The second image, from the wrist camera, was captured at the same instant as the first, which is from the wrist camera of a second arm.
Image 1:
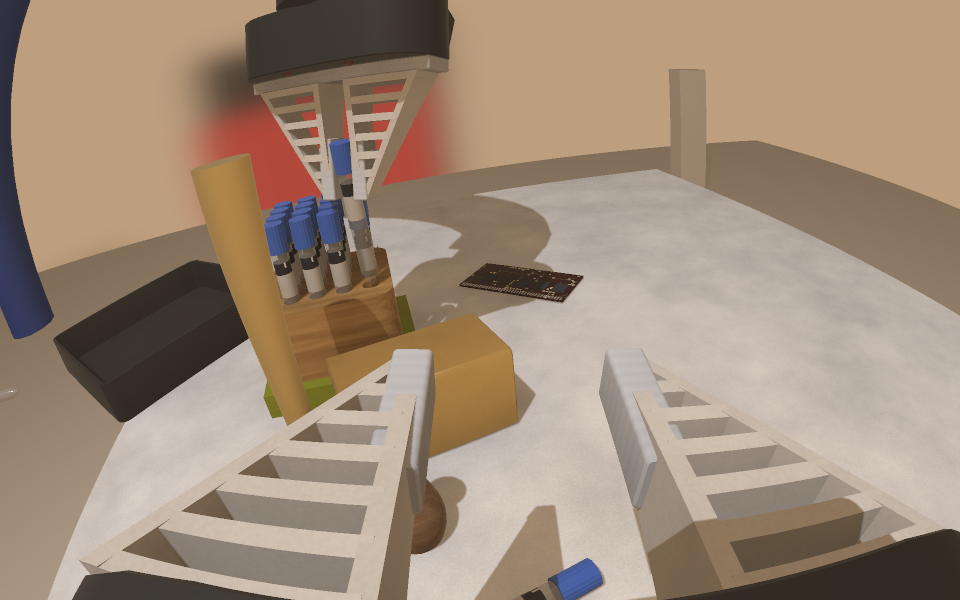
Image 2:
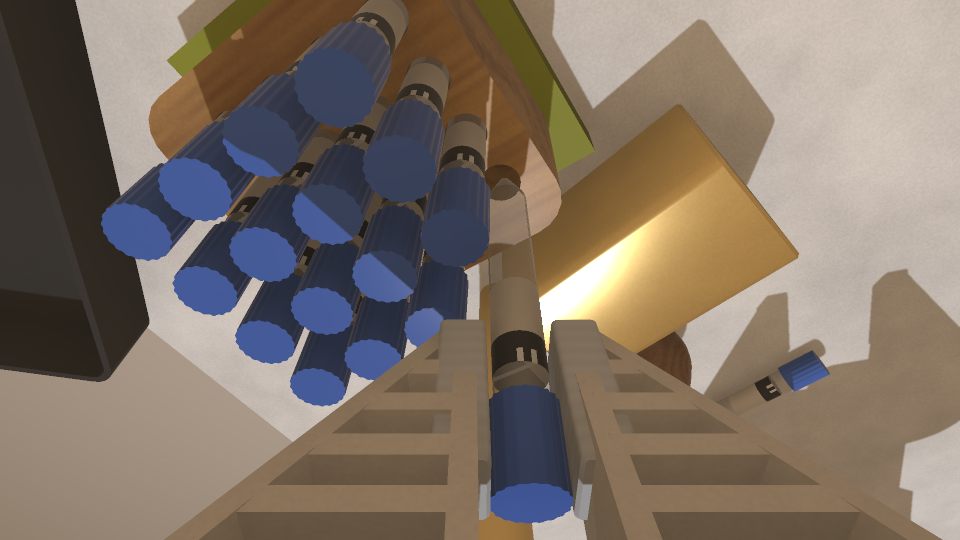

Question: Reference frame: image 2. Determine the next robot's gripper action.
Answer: Swing the held sample tube's rear end 5° towards the camera, pivoting on its tip. Shift the held sample tube 0.9 mm left. Then guide it straight in.
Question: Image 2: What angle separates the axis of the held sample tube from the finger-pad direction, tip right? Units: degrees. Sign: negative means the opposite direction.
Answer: 0
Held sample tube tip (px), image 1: [372, 283]
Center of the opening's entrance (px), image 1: [371, 284]
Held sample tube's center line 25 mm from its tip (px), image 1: [362, 239]
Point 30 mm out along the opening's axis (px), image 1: [359, 229]
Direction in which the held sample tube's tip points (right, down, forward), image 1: [0.11, 0.84, 0.53]
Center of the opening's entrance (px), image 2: [500, 182]
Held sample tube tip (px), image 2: [504, 181]
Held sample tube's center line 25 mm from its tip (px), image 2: [510, 251]
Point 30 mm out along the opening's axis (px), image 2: [501, 257]
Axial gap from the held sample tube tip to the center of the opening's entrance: 0.3 mm
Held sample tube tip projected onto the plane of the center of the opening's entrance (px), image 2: [504, 181]
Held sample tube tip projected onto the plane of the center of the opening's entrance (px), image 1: [372, 283]
